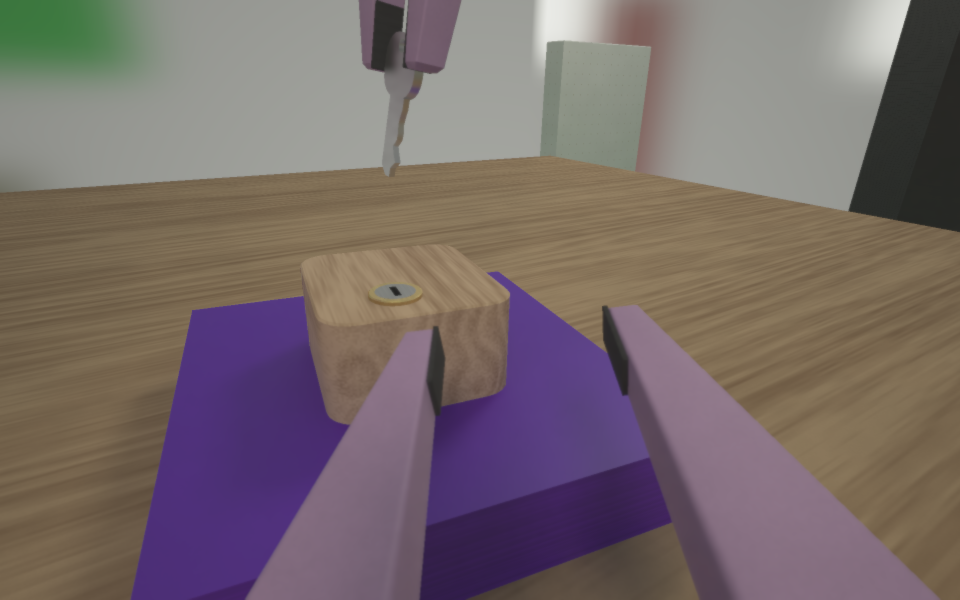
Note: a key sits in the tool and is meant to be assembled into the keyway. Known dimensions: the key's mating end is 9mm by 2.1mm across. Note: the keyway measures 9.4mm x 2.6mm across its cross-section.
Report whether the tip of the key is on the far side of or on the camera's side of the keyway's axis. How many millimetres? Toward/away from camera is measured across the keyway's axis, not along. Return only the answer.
Far side, 0.7 mm
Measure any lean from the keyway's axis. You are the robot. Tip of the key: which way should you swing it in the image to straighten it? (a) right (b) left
a
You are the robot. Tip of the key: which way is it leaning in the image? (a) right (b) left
b
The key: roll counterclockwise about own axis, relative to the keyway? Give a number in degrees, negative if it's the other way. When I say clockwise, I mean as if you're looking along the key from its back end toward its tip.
14.5
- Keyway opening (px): [395, 291]
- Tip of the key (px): [389, 175]
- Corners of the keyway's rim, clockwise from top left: [388, 287], [395, 286], [402, 295], [395, 296]
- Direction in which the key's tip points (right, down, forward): [-0.20, 0.90, 0.40]
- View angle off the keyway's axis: 68.4°
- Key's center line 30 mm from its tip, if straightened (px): [385, 78]
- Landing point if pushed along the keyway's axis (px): [395, 290]
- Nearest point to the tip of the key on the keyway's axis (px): [389, 176]
